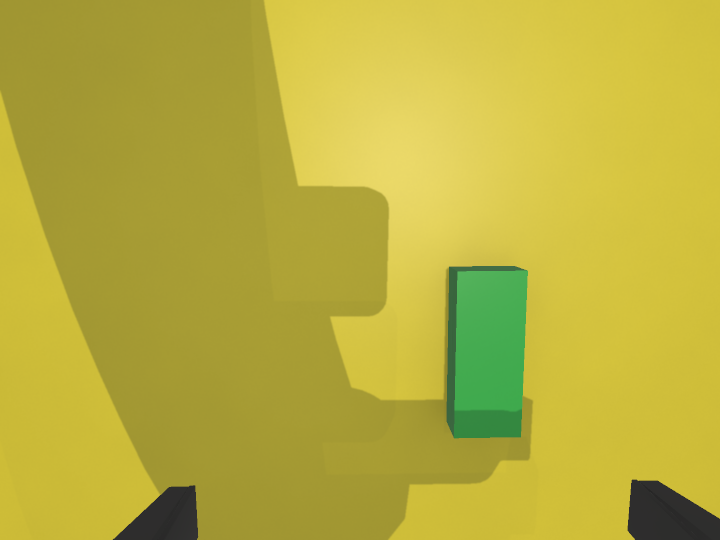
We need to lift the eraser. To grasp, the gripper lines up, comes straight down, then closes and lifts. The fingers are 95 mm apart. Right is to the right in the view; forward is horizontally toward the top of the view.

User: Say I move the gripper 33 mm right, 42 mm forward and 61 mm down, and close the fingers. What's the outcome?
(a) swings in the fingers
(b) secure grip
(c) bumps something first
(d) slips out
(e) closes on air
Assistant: b

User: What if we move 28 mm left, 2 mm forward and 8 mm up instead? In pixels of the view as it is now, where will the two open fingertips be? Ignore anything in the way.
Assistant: (40, 531) and (515, 524)

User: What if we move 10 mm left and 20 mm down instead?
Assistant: (183, 459) and (543, 455)

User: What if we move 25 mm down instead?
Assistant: (228, 449) and (573, 445)
